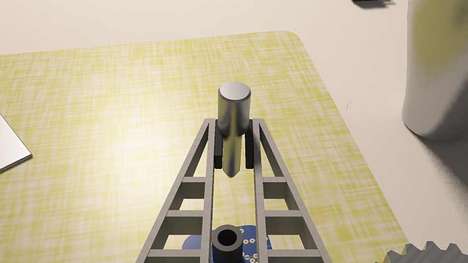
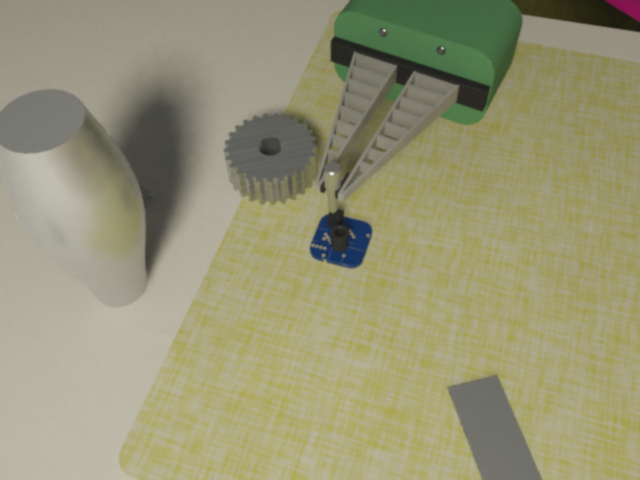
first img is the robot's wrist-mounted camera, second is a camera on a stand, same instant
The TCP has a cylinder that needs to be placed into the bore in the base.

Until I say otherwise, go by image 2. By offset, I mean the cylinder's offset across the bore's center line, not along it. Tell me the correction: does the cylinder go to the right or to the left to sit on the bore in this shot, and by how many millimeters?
To the right, 3.6 millimeters
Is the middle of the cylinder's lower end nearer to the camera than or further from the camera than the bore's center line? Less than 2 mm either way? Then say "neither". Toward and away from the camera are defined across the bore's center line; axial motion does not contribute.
Nearer
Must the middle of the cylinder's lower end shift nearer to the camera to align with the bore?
No
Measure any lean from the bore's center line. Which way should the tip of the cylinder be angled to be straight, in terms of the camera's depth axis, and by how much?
Away from the camera, 3.1°
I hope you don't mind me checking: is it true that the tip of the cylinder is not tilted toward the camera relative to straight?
No
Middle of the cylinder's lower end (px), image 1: (231, 175)
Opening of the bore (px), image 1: (227, 237)
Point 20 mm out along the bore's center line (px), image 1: (226, 198)
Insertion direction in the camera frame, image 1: [0.00, 0.74, 0.68]
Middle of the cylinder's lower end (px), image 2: (333, 211)
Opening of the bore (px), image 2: (339, 232)
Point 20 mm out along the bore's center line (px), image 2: (340, 210)
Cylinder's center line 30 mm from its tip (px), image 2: (332, 171)
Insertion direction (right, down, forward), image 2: [0.02, 0.57, 0.82]
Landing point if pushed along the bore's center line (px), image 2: (333, 238)
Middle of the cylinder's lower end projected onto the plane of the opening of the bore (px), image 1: (231, 223)
